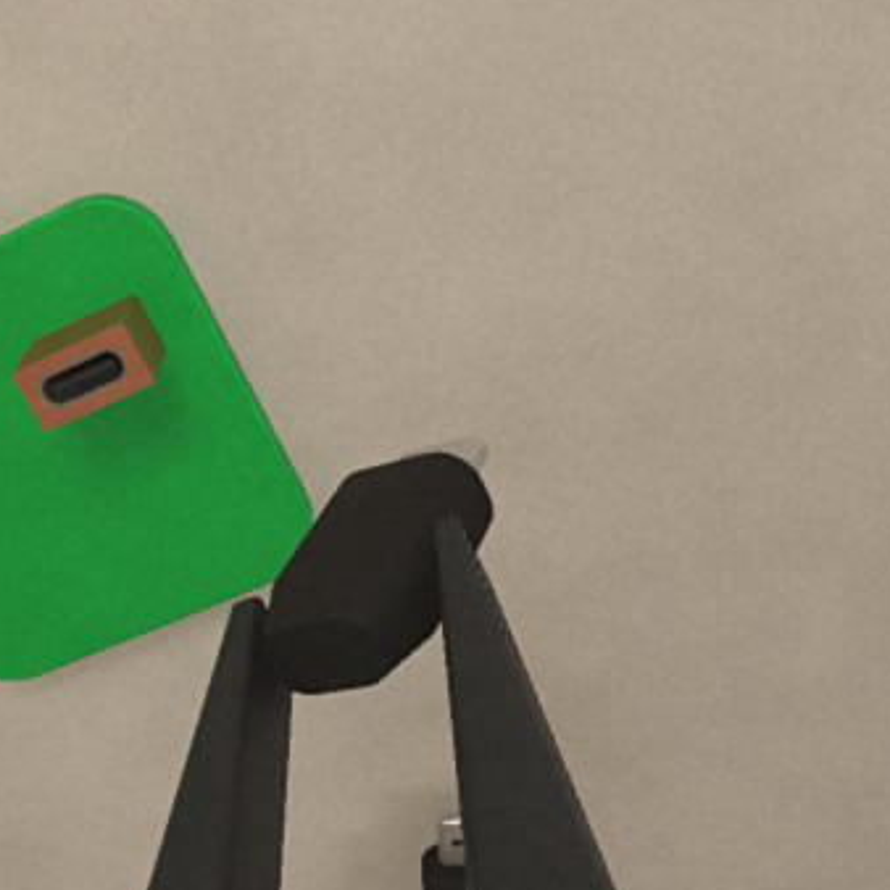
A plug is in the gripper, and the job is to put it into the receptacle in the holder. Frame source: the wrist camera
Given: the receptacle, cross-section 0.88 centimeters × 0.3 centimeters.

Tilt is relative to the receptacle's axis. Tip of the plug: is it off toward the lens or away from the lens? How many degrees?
Toward the lens, 13.4°
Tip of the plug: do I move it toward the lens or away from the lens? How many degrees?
Away from the lens, 13.4°
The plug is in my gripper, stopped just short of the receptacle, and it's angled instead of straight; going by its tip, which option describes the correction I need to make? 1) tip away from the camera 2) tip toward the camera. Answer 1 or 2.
1
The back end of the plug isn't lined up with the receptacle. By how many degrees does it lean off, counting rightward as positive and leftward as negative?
-16.5°
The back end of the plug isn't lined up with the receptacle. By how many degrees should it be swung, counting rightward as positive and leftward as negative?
+16.5°
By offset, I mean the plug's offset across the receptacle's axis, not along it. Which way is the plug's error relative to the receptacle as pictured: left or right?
Right
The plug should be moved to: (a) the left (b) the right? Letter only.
a
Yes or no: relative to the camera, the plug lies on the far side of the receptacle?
No
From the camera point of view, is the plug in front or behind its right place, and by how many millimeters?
In front, 11.1 mm
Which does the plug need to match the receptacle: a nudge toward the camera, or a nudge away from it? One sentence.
It needs a nudge away from the camera.
